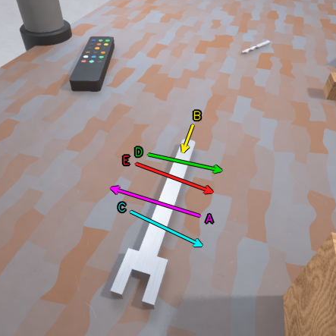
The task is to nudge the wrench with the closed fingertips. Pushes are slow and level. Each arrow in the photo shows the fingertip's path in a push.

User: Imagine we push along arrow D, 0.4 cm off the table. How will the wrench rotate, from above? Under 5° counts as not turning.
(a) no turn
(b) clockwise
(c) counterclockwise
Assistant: b

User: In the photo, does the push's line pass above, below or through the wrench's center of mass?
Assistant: Above it

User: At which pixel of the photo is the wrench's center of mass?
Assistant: [164, 209]

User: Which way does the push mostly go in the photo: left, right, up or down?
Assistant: right

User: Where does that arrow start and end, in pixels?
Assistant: From [148, 154] to [220, 170]
